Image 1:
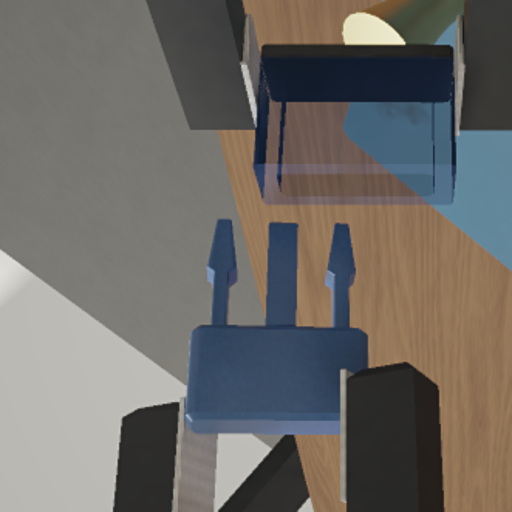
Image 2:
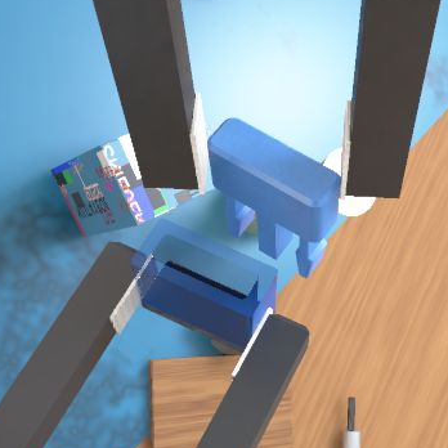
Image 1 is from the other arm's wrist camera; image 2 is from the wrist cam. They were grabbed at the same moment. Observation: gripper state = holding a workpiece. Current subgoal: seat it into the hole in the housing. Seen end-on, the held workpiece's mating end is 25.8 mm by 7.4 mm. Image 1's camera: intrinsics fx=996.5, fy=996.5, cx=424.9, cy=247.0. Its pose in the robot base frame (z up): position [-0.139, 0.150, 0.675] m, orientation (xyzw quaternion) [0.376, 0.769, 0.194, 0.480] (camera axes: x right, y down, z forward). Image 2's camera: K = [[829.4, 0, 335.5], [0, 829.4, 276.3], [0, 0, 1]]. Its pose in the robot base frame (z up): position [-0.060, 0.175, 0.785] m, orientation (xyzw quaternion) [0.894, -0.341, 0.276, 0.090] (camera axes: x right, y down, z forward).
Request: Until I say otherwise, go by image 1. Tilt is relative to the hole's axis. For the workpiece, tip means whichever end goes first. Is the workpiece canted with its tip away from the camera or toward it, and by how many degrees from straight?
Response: Tip away from the camera, 2°
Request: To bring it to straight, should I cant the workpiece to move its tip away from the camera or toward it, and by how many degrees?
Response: Tip toward the camera, 2°
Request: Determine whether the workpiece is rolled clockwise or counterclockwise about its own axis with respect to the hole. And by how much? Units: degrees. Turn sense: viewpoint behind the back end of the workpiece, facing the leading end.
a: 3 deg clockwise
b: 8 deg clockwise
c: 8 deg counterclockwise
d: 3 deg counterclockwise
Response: b
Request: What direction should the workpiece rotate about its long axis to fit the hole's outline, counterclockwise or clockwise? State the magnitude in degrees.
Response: 8 deg counterclockwise
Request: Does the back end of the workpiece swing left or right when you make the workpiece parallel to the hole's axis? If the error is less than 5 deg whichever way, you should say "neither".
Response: neither
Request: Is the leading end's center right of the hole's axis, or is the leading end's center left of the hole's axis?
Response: left
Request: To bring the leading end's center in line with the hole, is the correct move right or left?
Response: right
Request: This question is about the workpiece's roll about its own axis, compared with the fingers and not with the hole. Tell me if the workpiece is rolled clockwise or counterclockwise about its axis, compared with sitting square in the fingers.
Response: clockwise
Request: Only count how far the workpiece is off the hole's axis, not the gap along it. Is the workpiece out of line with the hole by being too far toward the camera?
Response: No
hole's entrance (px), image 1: (356, 185)
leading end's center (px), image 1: (283, 230)
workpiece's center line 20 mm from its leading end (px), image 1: (280, 334)
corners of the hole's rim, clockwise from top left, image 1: (275, 174), (434, 174), (433, 196), (281, 196)
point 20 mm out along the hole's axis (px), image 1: (354, 294)
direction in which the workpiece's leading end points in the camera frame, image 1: [-0.04, -0.90, 0.43]
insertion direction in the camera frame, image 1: [-0.01, -0.91, 0.40]
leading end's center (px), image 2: (276, 245)
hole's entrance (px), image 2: (204, 266)
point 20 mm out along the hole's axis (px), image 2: (200, 222)
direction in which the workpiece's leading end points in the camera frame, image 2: [-0.05, 0.47, 0.88]
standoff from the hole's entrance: 3 mm
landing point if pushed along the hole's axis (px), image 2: (275, 251)
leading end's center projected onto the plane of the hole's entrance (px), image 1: (283, 215)
